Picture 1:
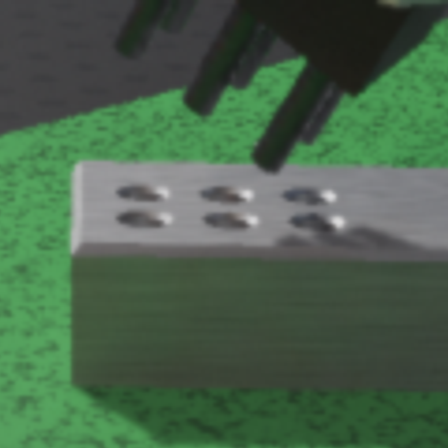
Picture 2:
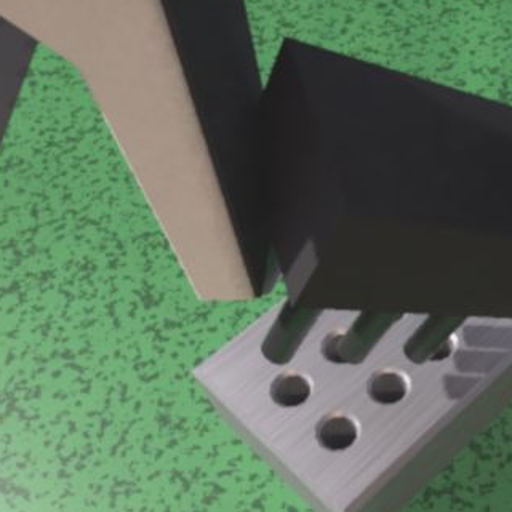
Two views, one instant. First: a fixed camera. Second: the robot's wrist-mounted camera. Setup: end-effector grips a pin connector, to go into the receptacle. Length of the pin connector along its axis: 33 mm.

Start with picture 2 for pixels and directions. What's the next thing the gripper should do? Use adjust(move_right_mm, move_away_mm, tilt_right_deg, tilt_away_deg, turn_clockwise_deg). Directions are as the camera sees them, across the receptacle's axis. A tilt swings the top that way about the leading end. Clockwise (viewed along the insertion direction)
adjust(2.4, 0.6, -31, 2, -26)
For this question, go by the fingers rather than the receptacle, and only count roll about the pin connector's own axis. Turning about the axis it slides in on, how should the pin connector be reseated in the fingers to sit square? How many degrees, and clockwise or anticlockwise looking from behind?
20 degrees clockwise
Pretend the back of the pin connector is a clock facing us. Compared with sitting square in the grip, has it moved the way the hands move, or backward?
It has moved backward, 20°.
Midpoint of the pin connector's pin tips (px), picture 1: (215, 91)
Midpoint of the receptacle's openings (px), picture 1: (228, 207)
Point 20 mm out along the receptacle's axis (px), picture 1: (234, 59)
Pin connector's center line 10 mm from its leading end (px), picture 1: (250, 32)
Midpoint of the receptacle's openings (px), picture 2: (364, 365)
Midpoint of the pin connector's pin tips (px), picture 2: (340, 319)
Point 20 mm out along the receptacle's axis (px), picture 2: (351, 295)
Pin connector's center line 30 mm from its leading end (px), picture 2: (441, 173)
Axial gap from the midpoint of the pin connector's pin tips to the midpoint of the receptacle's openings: 15.6 mm
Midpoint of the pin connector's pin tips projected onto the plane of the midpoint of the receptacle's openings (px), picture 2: (351, 371)
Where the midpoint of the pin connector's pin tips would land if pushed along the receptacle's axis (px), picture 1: (211, 205)
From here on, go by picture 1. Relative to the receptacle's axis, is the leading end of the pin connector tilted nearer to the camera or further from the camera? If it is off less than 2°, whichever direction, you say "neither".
Further
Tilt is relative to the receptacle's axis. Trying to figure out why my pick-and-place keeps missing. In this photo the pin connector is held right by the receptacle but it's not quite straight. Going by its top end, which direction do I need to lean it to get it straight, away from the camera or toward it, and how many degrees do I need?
Away from the camera, 18°
